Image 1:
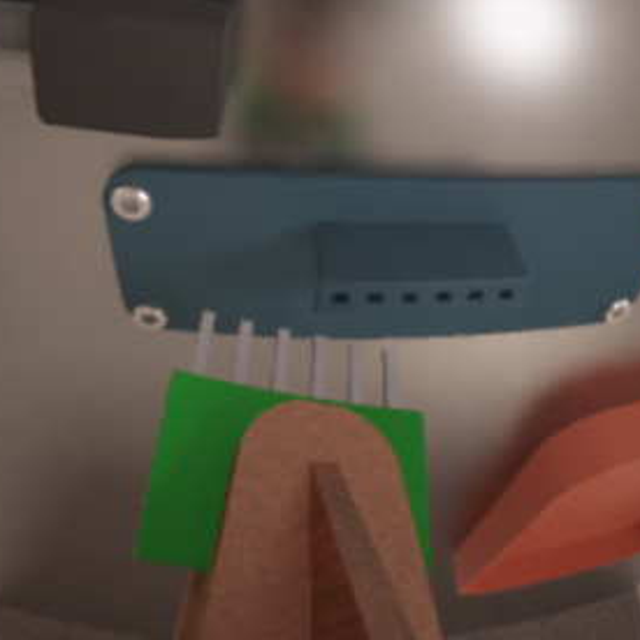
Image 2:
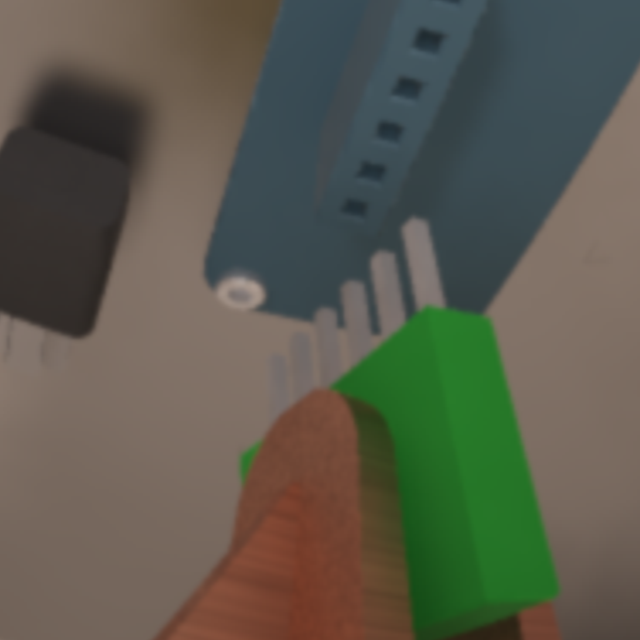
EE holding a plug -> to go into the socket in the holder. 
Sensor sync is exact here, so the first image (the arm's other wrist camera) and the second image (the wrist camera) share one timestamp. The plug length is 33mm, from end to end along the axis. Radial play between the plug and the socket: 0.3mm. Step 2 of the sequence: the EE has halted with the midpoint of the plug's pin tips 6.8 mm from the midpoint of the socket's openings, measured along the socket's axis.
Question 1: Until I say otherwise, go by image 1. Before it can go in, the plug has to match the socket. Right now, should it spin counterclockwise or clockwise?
counterclockwise
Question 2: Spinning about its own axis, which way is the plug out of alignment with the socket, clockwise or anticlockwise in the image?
It's out clockwise.
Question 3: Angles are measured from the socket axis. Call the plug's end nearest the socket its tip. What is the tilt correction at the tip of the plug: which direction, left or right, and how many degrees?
Left, 5°
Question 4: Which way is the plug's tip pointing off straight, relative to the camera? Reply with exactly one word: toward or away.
toward
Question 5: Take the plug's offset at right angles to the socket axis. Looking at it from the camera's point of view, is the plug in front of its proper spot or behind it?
front
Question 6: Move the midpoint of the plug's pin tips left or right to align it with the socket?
Right
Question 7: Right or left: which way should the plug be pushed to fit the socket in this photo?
It should be pushed to the right.
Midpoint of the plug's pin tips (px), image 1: (301, 335)
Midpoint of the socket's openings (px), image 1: (425, 299)
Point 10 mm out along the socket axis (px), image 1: (438, 352)
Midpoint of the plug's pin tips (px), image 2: (338, 299)
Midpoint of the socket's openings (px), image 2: (398, 113)
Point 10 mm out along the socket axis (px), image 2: (401, 195)
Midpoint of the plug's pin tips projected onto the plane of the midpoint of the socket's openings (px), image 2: (340, 246)
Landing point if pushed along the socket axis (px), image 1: (301, 299)
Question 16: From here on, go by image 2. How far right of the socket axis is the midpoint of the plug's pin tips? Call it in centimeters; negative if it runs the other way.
-0.5
